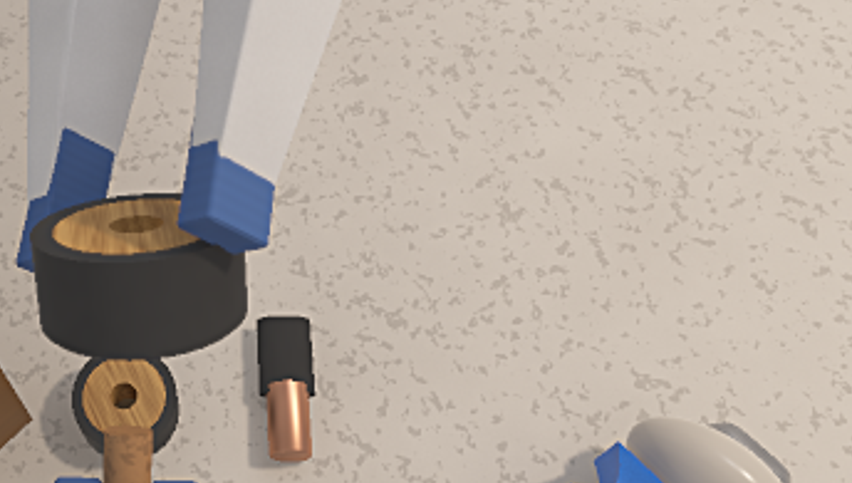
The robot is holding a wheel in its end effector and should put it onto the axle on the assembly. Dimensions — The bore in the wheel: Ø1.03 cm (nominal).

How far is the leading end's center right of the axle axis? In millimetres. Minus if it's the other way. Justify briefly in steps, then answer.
Leading end at (144, 314), axle at (128, 430)
Gap along the axis ≈ 19.7 mm
Pushed straight on, it lands at (140, 418)
Its miss has a component of 12.2 px right
Scale that way ≈ 5.39 px/mm
Offset = 12.2 / 5.39 = 2.3 mm
So: 2.3

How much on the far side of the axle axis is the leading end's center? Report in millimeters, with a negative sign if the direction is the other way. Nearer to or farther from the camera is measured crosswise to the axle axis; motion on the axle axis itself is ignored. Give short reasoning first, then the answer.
Leading end at (144, 314), axle at (128, 430)
Gap along the axis ≈ 19.7 mm
Pushed straight on, it lands at (140, 418)
Its miss has a component of 13.1 px away from the camera
Scale that way ≈ 1.23 px/mm
Offset = 13.1 / 1.23 = 10.7 mm
So: 10.7

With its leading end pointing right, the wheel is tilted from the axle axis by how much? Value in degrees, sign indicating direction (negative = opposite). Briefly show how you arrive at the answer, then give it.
Leading end at (144, 314)
10 mm back along its center line: (139, 266)
If it were straight, that would be at (145, 262)
The difference has a component of 5.7 px left
At about 5.24 px/mm, that's 5.7 / 5.24 = 1.1 mm
Its rear end leans asin(1.1 / 10) = 6° that way, so its leading end points right
So: 6

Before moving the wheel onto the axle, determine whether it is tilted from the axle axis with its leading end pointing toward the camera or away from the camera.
away

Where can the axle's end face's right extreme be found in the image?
(152, 431)

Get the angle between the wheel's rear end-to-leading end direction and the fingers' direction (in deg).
41

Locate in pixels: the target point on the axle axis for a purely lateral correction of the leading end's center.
(131, 320)
